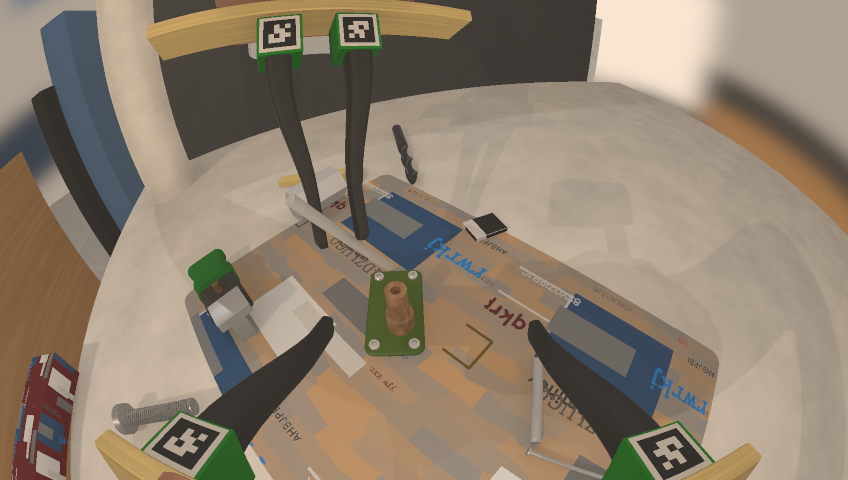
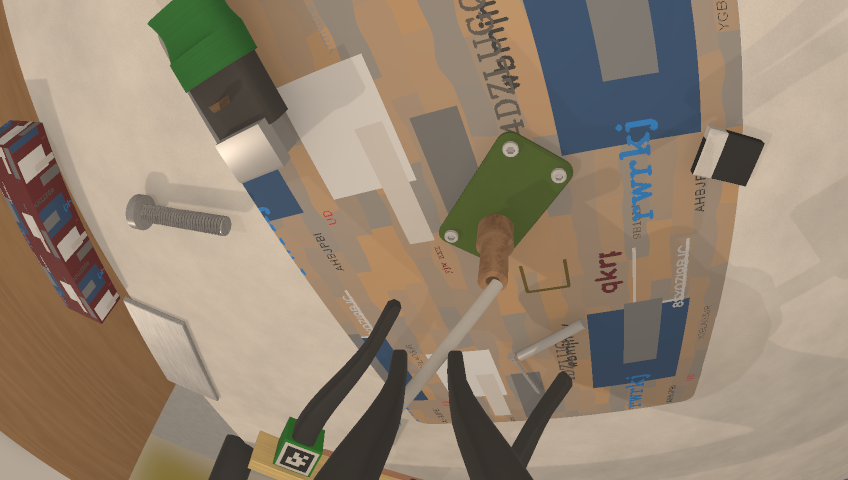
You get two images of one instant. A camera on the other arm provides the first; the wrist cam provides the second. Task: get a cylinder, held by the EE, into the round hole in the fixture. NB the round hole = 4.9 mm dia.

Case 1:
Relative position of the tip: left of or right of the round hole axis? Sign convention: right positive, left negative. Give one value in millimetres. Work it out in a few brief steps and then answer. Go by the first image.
Tip at [389, 266], round hole at [395, 289]
Gap along the axis ≈ 8.2 mm
Pushed straight in, it lands at [391, 277]
Its miss has a component of 2.2 px left
Scale that way ≈ 2.11 px/mm
Offset = 2.2 / 2.11 = 1.0 mm
Answer: -1.0
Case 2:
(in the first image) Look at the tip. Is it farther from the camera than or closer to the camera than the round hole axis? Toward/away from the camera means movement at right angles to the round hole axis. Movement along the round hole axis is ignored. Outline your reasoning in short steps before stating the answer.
The first image: tip at [389, 266], round hole at [395, 289]
The second image: tip at [497, 283], round hole at [492, 282]
Let g be the gap along the axis, d the offset away from the first image's camera, and s the offset to the right in the first image
s ≈ -1.0 mm
In the first image it looks 11.3 mm out along the axis: 0.63 g + 0.78 d = 11.3
In the second image it looks 0.5 mm out along the axis: 0.72 g - 0.65 d + 0.23 s = 0.5
Solving: g = 8.1 mm, d = 7.9 mm
Answer: Farther
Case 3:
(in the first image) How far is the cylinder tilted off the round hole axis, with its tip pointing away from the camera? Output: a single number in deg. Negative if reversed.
19
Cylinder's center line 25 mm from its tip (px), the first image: [359, 246]
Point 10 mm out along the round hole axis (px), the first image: [393, 275]
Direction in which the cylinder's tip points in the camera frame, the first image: [0.37, 0.38, 0.85]
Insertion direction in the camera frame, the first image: [0.02, 0.74, 0.67]
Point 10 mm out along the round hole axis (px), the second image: [491, 303]
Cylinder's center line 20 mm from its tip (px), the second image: [461, 329]
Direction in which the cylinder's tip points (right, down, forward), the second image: [0.62, -0.64, 0.46]
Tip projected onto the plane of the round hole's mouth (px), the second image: [498, 266]
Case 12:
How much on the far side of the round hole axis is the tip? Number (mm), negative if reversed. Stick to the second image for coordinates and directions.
-7.8
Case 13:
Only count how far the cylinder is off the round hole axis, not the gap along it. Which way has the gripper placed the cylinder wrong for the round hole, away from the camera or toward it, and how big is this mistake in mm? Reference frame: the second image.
Toward the camera, 7.8 mm.
